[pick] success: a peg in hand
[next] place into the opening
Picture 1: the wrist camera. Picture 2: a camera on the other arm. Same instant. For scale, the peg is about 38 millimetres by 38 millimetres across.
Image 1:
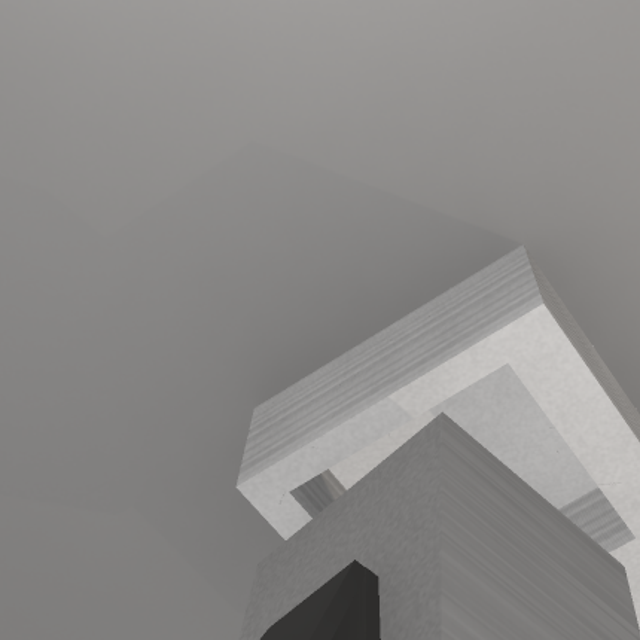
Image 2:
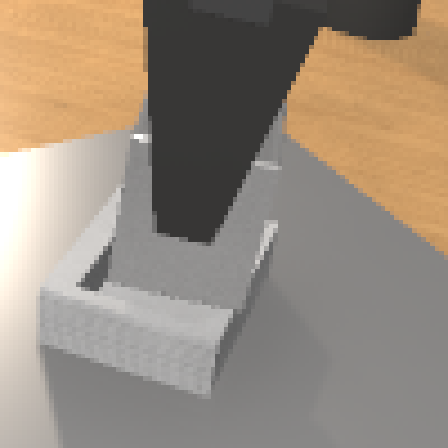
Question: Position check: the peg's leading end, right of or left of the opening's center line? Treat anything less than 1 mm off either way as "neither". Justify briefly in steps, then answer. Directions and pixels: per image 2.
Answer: Leading end at [182, 259], opening at [162, 269]
Gap along the axis ≈ 5.2 mm
Pushed straight in, it lands at [180, 273]
Its miss has a component of 18.5 px right
Scale that way ≈ 3.43 px/mm
Offset = 18.5 / 3.43 = 5.4 mm
=> right

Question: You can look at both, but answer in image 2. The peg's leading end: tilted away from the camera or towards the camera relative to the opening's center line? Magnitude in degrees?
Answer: away, 2°

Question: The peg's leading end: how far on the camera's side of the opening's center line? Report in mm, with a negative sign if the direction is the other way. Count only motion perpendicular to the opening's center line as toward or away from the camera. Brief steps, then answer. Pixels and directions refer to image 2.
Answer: Image 2: leading end at [182, 259], opening at [162, 269]
Image 1: leading end at [441, 560], opening at [466, 515]
Let g be the gap along the axis, d the offset away from image 2's camera, and s the offset to the right in image 2
s ≈ 5.4 mm
In image 2 it looks 3.8 mm out along the axis: 0.81 g + 0.59 d - 0.01 s = 3.8
In image 1 it looks -4.5 mm across the axis (right is positive): 0.67 d - 0.75 s = -4.5
Solving: g = 5.2 mm, d = -0.7 mm
=> +0.7

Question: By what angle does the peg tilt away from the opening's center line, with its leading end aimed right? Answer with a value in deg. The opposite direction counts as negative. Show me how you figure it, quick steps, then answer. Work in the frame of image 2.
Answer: Leading end at [182, 259]
10 mm back along its center line: [188, 231]
If it were straight, that would be at [186, 230]
The difference has a component of 2.1 px right
At about 3.54 px/mm, that's 2.1 / 3.54 = 0.6 mm
Its rear end leans asin(0.6 / 10) = 3° that way, so its leading end points left
=> -3

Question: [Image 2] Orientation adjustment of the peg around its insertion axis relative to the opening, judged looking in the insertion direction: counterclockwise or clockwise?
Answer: clockwise

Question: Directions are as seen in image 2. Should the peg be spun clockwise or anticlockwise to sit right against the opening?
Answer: clockwise

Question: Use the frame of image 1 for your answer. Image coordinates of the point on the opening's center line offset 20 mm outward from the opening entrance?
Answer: [479, 618]

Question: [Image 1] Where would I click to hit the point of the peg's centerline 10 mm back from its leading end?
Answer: [440, 614]

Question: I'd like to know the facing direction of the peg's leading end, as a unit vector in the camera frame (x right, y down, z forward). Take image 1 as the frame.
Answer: [0.00, -0.38, 0.93]

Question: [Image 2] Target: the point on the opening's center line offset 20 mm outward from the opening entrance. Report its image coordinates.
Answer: [170, 212]

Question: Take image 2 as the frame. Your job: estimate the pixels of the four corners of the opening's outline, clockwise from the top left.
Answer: [125, 220], [242, 254], [204, 325], [76, 286]

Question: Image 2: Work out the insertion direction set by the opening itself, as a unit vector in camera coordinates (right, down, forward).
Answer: [-0.09, 0.80, 0.59]

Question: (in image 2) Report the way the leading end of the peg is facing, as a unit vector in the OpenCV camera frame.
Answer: [-0.15, 0.78, 0.61]

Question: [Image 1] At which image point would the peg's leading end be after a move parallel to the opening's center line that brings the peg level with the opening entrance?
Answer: [439, 535]
